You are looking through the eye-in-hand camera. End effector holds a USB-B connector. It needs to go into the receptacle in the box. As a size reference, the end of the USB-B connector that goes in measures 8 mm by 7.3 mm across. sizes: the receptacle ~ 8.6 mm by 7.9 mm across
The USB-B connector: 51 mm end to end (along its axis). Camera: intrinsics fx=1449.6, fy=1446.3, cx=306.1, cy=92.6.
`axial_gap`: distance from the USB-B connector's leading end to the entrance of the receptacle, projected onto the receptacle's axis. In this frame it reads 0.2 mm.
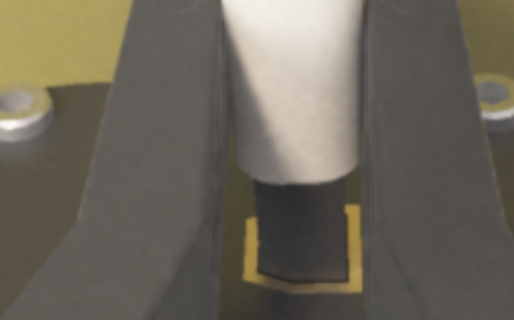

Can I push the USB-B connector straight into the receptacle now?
Yes. It's lined up and straight, so guide it straight in.
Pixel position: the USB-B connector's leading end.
[303, 248]
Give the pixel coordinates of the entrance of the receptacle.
[303, 248]
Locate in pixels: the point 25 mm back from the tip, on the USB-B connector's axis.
[293, 10]
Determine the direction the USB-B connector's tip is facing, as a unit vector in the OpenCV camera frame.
[0.03, 0.79, 0.62]
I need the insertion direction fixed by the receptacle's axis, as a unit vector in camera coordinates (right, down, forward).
[0.03, 0.79, 0.62]
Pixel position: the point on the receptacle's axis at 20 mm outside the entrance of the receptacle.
[295, 63]
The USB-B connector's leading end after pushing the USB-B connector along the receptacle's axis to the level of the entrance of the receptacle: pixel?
[303, 250]
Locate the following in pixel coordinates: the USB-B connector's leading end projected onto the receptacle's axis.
[302, 247]
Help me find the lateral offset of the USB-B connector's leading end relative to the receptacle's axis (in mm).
0.2 mm
